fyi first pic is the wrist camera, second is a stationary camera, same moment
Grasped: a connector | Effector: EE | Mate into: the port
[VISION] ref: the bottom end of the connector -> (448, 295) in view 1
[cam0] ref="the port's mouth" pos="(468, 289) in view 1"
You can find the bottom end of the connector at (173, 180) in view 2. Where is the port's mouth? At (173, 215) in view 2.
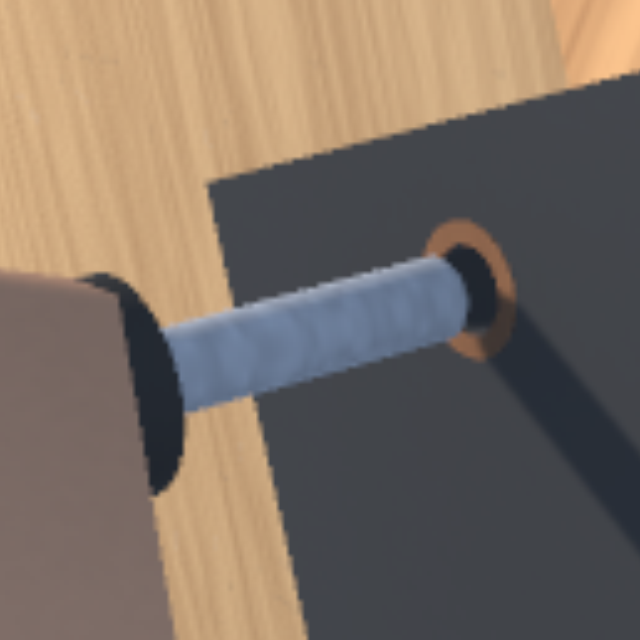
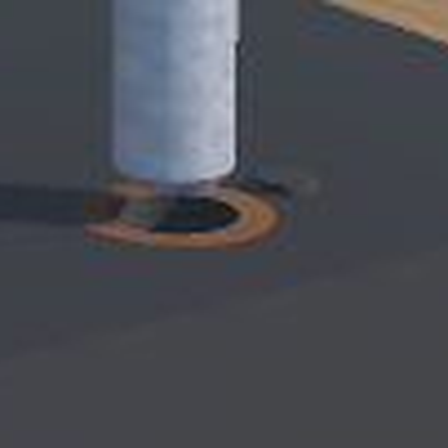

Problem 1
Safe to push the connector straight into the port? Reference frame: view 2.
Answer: Yes. It's lined up and straight, so push it straight in.
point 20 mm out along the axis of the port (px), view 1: (103, 388)
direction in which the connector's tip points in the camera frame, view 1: [0.90, -0.25, 0.36]
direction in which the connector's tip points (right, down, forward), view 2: [-0.04, 0.91, 0.40]
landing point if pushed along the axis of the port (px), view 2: (172, 215)
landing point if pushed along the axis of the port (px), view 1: (468, 289)
